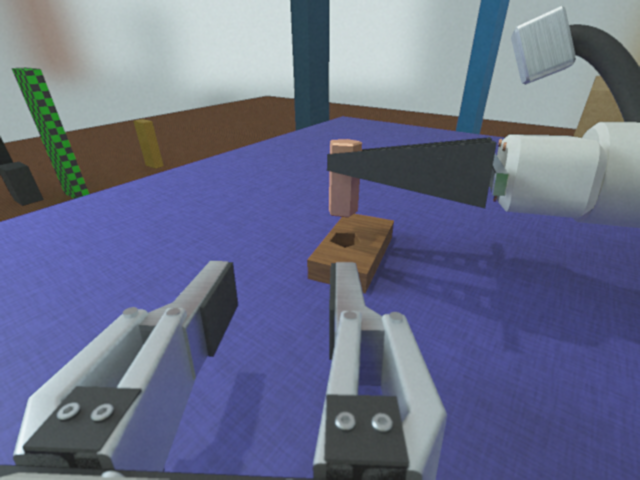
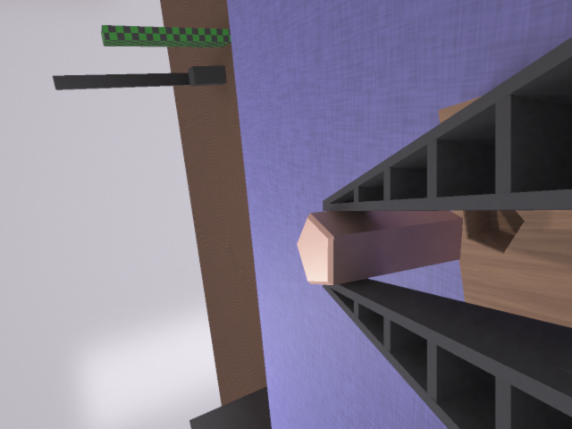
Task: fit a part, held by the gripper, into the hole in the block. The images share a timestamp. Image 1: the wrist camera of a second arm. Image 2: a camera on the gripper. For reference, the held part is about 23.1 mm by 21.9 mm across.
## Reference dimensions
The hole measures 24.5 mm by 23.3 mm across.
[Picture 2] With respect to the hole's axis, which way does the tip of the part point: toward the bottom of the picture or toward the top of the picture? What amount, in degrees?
6° down

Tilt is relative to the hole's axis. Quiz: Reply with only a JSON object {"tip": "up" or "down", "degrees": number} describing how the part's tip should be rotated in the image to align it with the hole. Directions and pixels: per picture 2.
{"tip": "up", "degrees": 6}

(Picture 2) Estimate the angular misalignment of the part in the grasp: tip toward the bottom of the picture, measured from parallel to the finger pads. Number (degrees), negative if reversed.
-5

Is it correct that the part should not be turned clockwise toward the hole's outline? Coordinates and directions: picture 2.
No

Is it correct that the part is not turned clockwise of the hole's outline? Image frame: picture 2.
Yes

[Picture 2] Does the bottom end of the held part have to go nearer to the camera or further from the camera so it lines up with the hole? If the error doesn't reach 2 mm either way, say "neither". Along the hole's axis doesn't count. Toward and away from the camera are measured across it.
nearer
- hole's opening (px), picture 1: [345, 239]
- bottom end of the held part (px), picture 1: [342, 212]
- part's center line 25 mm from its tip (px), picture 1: [343, 180]
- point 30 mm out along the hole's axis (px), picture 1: [346, 204]
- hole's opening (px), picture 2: [489, 220]
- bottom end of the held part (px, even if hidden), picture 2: [440, 232]
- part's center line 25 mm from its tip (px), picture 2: [386, 241]
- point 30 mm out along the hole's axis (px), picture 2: [433, 237]
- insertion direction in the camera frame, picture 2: [0.89, -0.19, 0.43]
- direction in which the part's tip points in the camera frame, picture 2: [0.91, -0.09, 0.41]
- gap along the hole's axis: 22.7 mm
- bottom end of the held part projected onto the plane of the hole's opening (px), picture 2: [481, 220]
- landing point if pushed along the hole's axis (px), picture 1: [341, 238]
